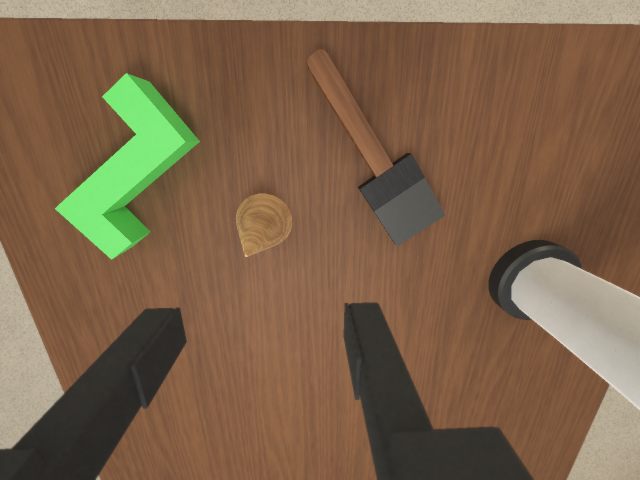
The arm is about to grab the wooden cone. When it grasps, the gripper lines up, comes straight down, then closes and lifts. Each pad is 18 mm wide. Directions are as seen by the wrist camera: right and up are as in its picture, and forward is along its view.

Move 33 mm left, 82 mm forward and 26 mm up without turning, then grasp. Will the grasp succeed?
Yes.

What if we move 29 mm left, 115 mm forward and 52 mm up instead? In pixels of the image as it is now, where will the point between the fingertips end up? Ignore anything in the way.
(257, 220)

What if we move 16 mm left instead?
(227, 322)
